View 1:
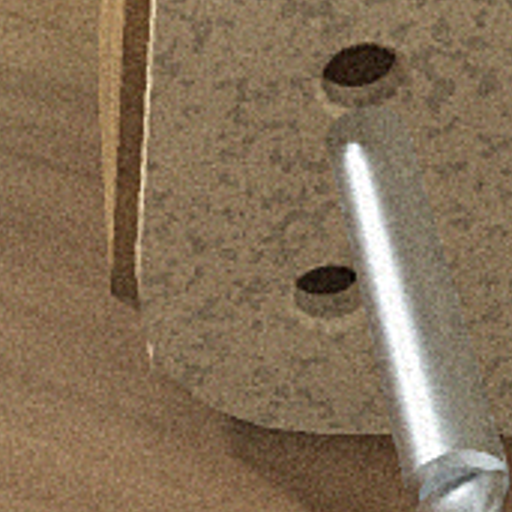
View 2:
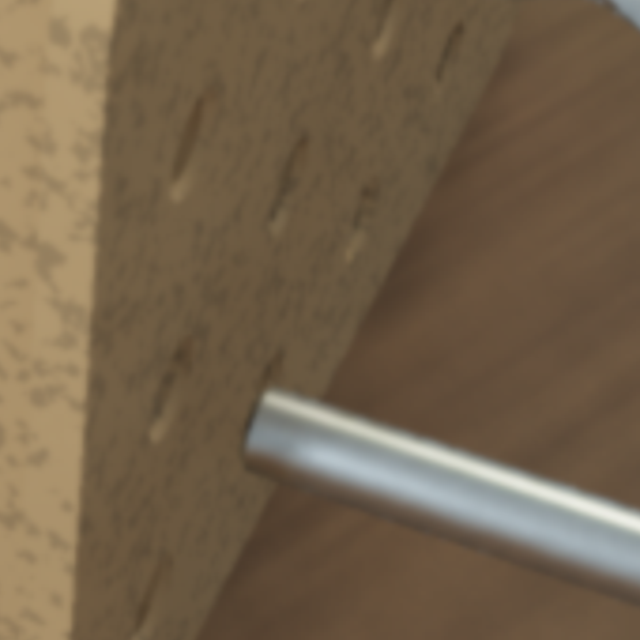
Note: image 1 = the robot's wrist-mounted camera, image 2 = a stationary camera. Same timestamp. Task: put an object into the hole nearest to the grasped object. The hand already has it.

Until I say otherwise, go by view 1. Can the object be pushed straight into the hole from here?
No. Move the object 0.0008 m right. Then slide it straight in.
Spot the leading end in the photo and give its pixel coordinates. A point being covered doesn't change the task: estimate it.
(366, 133)
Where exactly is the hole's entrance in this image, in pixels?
(363, 83)
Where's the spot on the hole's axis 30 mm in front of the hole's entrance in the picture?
(439, 361)
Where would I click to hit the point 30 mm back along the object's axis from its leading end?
(445, 437)
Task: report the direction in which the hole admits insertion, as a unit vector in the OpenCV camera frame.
[0.00, -0.55, 0.83]
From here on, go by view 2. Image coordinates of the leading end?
(252, 425)
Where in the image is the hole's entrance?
(172, 388)
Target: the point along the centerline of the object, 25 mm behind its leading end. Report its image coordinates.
(594, 543)
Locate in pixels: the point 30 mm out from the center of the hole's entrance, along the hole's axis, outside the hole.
(578, 527)
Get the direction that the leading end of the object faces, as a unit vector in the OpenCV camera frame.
[-0.93, -0.29, 0.23]
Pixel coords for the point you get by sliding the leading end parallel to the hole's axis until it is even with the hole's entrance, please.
(167, 396)
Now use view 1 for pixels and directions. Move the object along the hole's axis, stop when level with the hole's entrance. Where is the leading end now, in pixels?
(352, 83)
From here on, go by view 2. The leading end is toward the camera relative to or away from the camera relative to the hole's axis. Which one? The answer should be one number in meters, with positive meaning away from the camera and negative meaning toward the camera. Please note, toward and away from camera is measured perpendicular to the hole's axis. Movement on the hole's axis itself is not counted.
-0.0006
